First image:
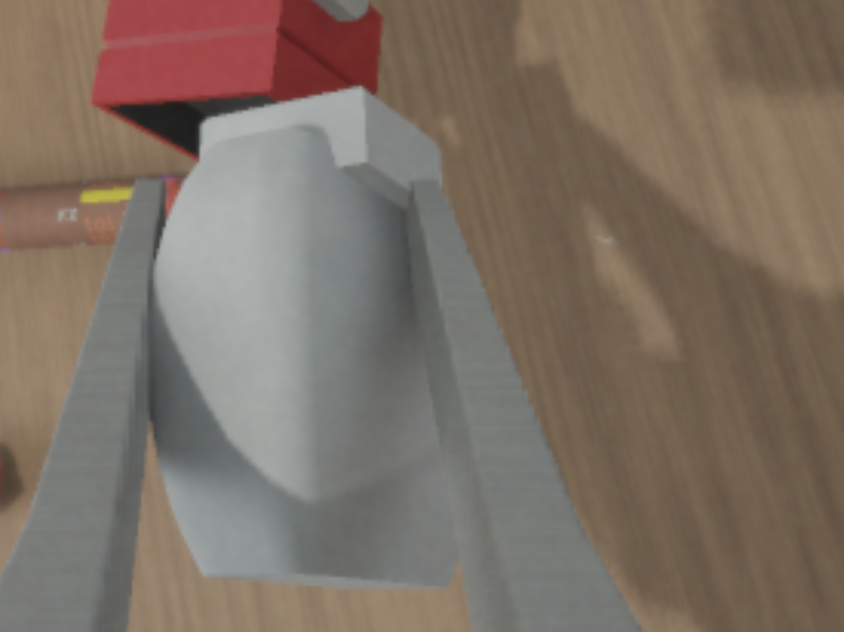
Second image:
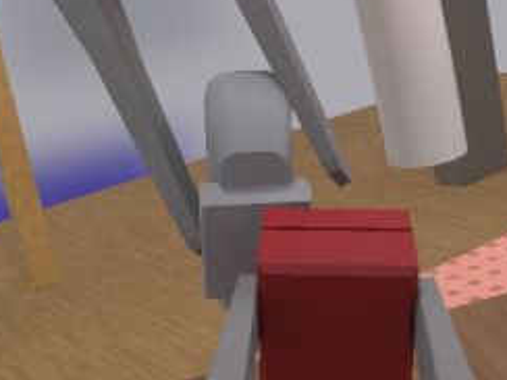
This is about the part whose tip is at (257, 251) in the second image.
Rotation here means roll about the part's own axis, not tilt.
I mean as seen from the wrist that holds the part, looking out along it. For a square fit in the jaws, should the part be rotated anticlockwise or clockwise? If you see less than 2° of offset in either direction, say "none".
Clockwise

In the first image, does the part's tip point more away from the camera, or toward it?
Away
